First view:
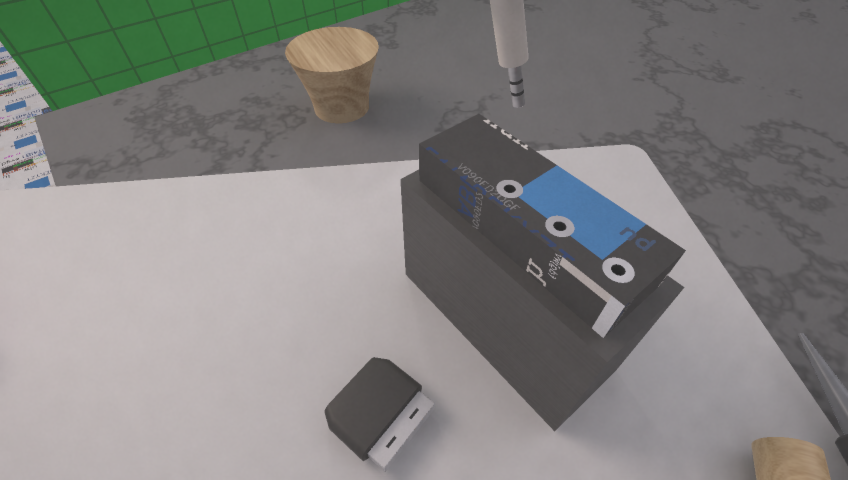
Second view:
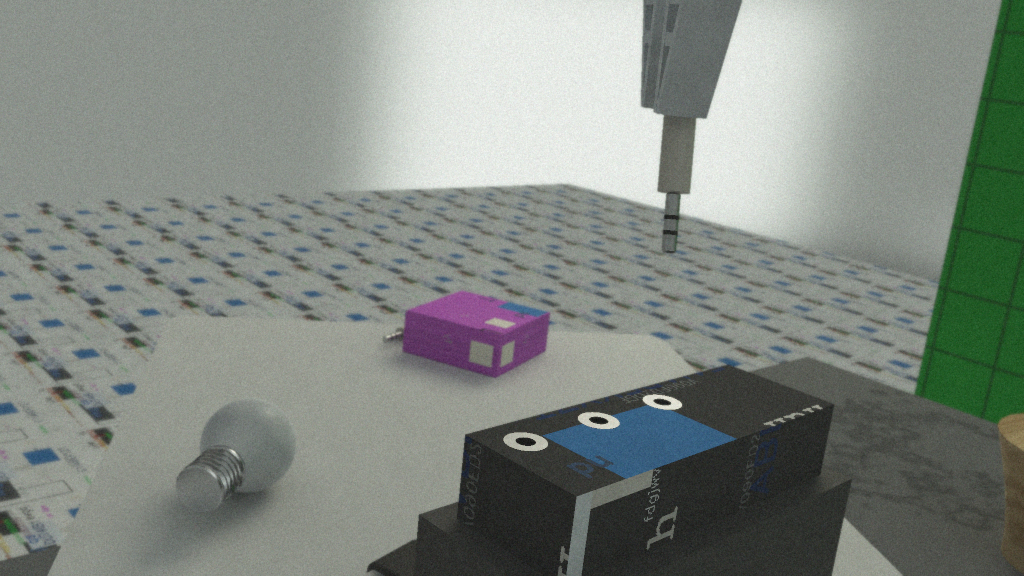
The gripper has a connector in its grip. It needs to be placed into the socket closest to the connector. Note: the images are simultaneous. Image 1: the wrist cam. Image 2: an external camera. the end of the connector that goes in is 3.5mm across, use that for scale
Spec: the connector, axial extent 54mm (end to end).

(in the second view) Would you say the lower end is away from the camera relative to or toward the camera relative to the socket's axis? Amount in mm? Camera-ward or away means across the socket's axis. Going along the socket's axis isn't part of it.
2.2 mm away
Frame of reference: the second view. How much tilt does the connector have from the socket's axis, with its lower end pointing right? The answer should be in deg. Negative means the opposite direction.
4
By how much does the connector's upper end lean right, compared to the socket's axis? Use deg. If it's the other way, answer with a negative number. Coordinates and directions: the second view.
-4
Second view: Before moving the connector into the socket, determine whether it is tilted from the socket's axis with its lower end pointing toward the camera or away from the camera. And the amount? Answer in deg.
15° toward
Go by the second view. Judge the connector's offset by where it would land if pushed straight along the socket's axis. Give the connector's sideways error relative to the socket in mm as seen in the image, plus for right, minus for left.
-3.7 mm
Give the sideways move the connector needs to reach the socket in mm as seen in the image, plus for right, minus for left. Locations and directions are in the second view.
+3.7 mm
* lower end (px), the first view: (519, 105)
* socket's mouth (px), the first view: (509, 188)
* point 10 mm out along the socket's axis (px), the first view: (514, 166)
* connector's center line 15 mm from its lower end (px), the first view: (513, 56)
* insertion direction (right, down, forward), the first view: [0.00, 0.64, 0.77]
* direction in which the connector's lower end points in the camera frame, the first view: [0.26, 0.62, 0.74]
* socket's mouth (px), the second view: (662, 402)
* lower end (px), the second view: (668, 253)
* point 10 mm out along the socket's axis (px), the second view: (668, 362)
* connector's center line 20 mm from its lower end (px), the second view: (675, 166)
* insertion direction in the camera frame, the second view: [-0.10, 0.96, 0.26]
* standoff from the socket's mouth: 35.2 mm
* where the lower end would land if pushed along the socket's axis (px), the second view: (647, 396)
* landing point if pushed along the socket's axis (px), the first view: (501, 194)
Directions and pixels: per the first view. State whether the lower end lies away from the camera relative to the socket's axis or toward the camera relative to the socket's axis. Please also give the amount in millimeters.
3.7 mm toward
